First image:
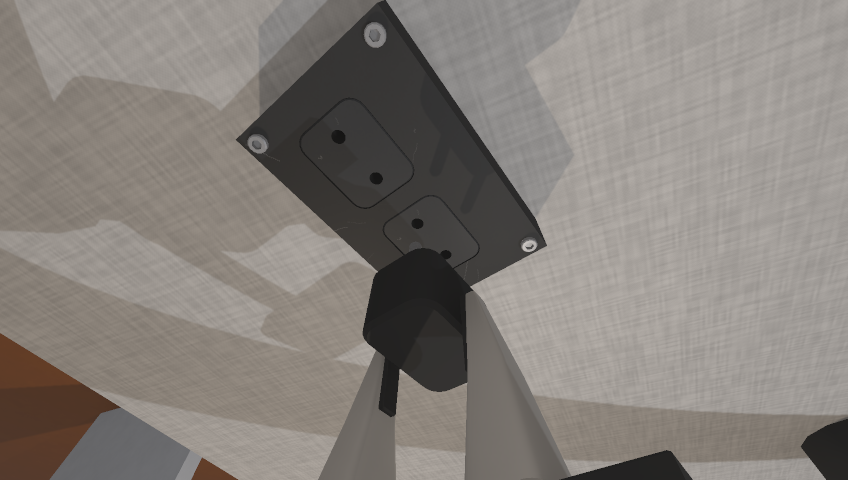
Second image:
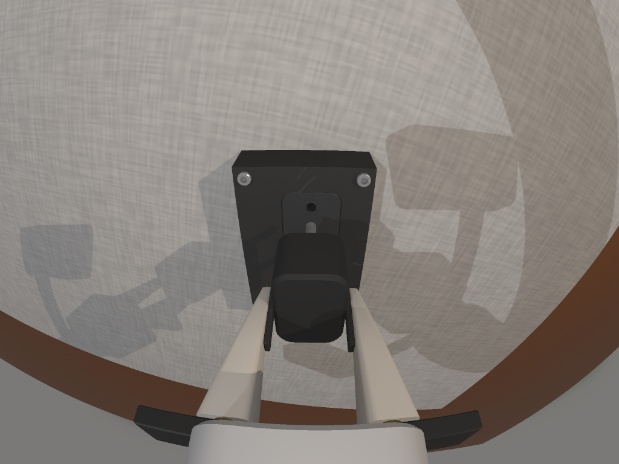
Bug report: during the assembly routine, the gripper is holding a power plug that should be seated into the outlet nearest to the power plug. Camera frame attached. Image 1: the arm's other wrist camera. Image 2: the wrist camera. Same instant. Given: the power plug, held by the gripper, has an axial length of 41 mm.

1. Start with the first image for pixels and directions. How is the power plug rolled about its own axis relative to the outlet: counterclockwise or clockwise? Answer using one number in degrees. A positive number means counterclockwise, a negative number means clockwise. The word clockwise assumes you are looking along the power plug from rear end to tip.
0
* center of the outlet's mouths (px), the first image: [432, 239]
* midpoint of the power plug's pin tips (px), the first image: [431, 262]
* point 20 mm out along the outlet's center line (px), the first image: [431, 271]
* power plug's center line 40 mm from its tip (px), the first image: [430, 350]
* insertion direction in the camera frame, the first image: [0.01, -0.58, 0.81]
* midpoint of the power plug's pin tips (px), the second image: [310, 243]
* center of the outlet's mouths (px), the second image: [311, 224]
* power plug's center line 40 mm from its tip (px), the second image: [309, 313]
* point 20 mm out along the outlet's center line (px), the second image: [310, 250]
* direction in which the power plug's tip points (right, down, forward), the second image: [0.01, -0.58, 0.81]
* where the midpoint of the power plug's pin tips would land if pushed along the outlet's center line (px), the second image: [311, 224]
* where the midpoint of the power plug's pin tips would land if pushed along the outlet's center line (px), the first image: [431, 239]
